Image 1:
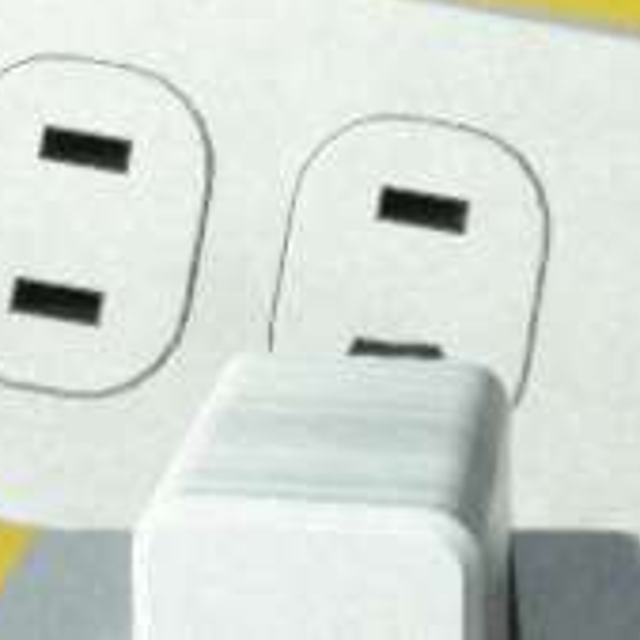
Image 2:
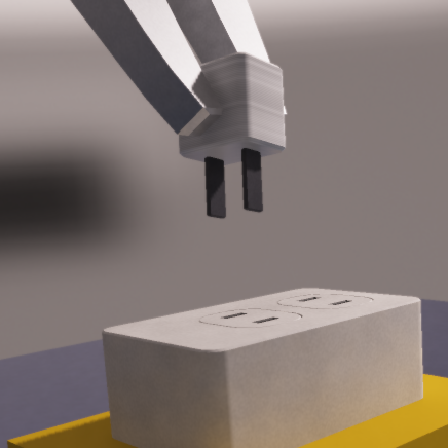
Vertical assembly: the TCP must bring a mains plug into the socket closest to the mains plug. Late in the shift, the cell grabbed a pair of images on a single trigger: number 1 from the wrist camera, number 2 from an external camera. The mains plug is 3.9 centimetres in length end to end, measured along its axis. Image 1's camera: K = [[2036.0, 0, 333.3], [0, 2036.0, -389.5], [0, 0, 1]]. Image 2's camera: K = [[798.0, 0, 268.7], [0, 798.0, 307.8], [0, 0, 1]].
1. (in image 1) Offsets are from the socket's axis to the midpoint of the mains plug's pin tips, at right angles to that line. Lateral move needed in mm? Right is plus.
3 mm

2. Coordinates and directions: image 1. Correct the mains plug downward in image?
No

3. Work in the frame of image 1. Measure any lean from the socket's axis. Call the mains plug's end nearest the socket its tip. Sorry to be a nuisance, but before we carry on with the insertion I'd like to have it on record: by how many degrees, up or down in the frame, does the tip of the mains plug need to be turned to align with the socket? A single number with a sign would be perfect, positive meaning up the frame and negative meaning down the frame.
-7°

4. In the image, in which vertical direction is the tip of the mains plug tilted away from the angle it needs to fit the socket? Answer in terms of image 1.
Up

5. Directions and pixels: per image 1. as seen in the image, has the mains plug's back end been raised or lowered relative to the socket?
it's been lowered.

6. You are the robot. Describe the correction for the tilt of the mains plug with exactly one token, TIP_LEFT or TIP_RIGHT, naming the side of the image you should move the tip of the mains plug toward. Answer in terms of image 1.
TIP_LEFT

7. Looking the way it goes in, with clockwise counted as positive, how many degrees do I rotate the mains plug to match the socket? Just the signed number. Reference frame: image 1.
+10

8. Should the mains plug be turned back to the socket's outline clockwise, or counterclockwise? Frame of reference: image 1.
clockwise
